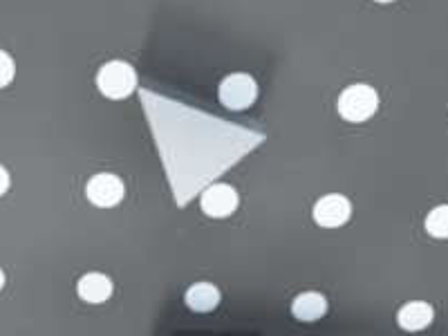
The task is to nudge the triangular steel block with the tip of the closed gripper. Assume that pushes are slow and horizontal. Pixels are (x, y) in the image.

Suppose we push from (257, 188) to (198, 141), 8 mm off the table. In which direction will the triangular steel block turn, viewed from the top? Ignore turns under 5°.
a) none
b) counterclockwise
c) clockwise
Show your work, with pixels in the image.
In the image, it goes mostly left.
The center of mass is at (192, 136).
The push's line passes through the center of mass.
Pushing left, through the center of mass, slides it with almost no turn.
Answer: a
